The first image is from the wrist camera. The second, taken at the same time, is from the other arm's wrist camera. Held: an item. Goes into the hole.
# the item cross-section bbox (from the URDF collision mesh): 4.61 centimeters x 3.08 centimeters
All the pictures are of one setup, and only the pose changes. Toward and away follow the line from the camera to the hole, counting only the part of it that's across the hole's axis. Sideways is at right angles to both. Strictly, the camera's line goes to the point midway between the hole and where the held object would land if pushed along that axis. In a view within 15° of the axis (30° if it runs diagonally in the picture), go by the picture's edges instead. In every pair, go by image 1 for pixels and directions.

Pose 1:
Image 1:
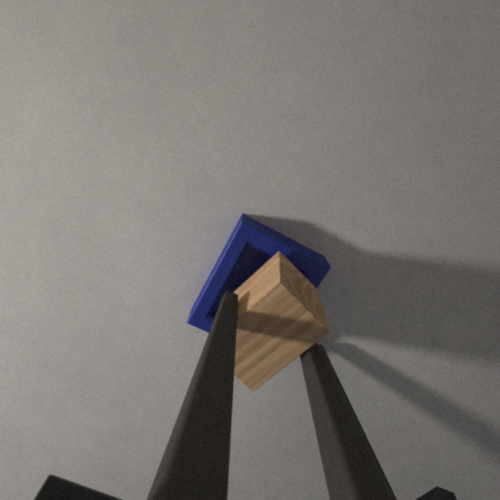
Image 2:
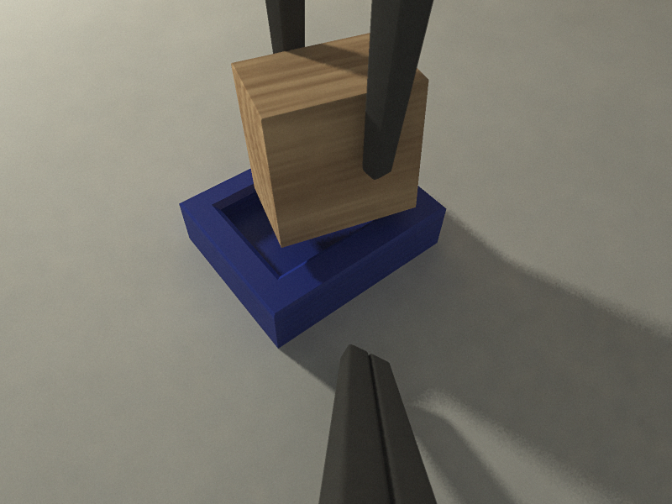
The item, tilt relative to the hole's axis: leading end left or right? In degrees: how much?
Right, 4.4°

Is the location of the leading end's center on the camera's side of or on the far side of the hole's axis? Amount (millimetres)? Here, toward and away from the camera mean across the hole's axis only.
Camera's side, 1.1 mm

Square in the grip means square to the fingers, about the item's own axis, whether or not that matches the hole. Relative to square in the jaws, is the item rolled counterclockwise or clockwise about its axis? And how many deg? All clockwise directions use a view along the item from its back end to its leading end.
Clockwise, 17.0°
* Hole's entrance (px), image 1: (255, 295)

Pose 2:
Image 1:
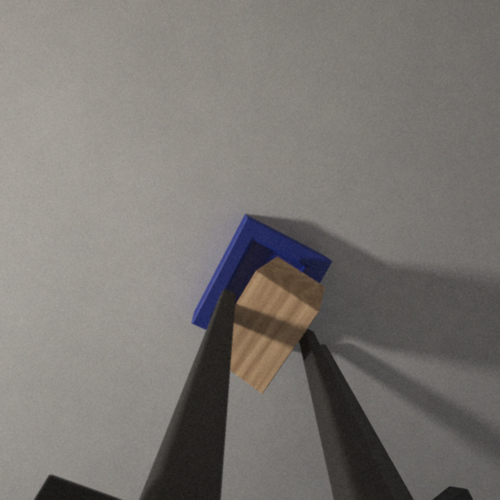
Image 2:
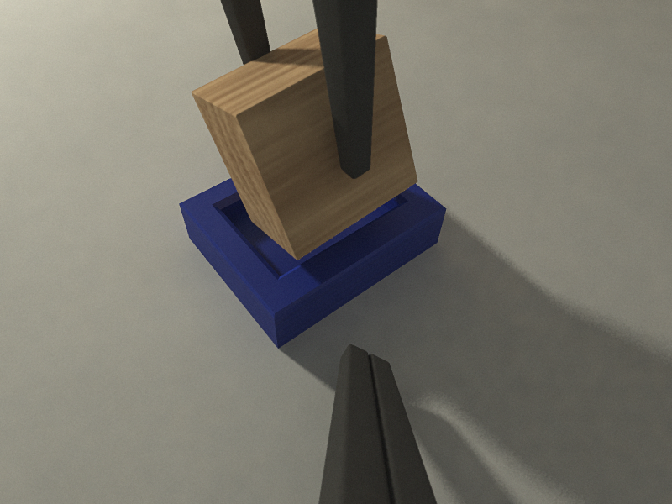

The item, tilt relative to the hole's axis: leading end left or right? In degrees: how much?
Right, 17.3°

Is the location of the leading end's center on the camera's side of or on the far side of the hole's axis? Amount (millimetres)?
Far side, 8.0 mm

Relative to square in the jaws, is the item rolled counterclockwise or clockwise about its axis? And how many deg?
Clockwise, 1.5°
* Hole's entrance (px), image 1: (260, 292)

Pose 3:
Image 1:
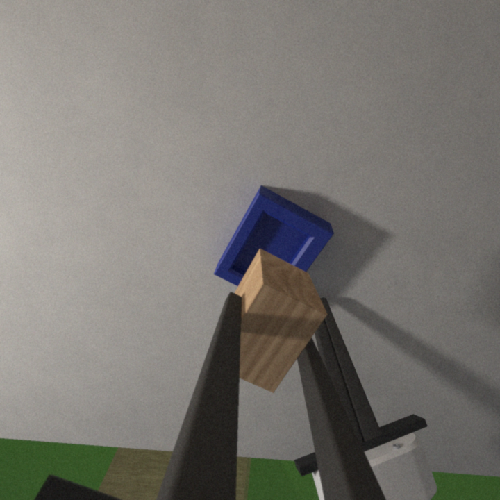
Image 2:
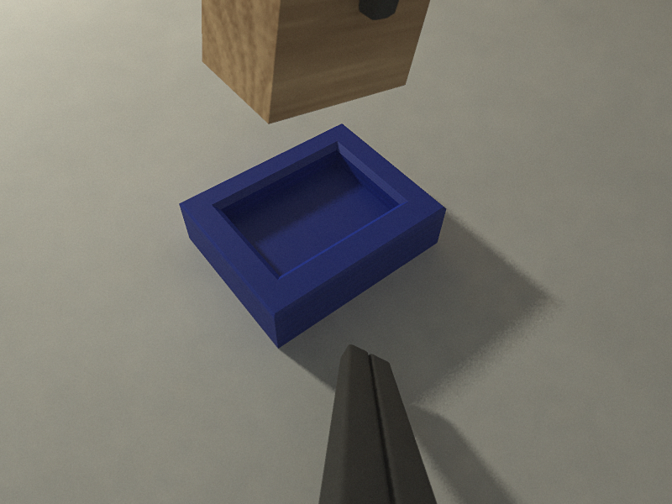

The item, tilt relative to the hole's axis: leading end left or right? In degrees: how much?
Left, 5.1°

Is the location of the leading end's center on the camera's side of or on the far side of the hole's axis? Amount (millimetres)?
Camera's side, 0.3 mm

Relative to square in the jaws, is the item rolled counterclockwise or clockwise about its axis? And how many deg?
0.0°
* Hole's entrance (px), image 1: (269, 254)

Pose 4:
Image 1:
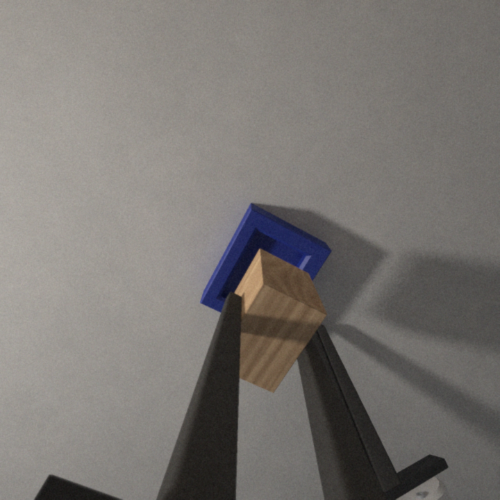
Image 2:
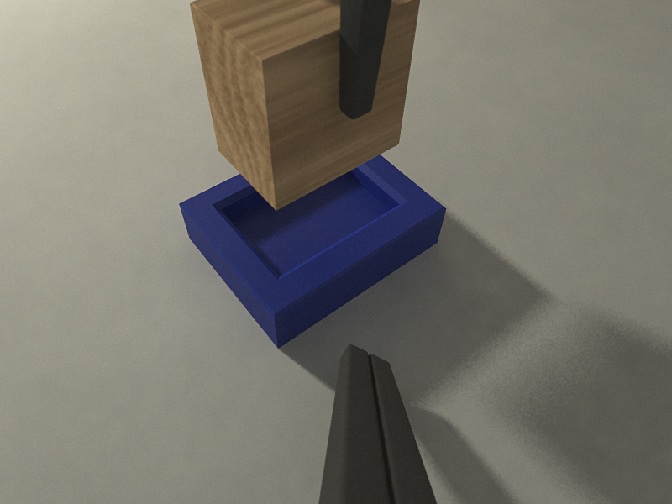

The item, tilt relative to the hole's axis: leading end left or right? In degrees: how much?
0.0°

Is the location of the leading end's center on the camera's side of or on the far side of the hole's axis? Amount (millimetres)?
0.0 mm

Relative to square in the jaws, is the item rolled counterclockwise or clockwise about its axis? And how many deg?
0.0°
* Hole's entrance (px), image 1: (262, 277)

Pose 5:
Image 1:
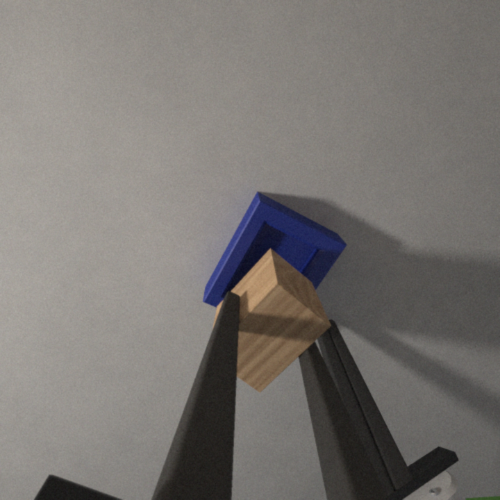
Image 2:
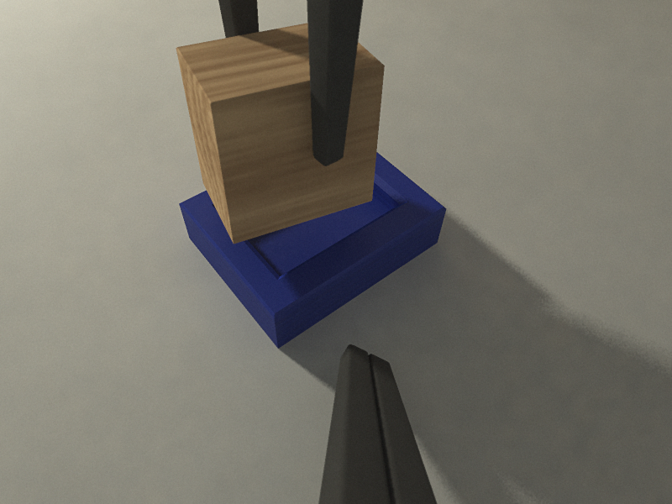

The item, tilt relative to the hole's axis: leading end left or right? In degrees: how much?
Right, 1.3°

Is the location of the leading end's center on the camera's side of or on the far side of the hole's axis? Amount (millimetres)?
Far side, 6.4 mm

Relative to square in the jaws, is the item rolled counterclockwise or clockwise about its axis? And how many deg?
Clockwise, 12.4°
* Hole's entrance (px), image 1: (271, 274)
